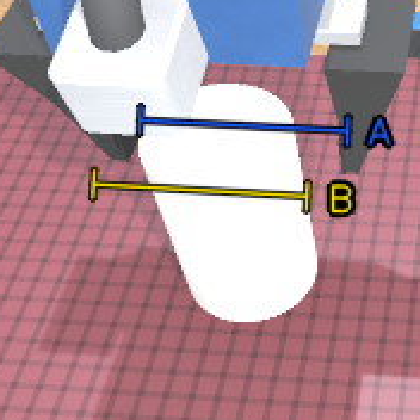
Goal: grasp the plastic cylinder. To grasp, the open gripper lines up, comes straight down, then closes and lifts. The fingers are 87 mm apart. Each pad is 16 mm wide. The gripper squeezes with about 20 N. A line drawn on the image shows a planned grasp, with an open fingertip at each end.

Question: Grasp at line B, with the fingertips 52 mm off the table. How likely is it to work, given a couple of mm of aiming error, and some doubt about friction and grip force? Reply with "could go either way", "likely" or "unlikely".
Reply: likely
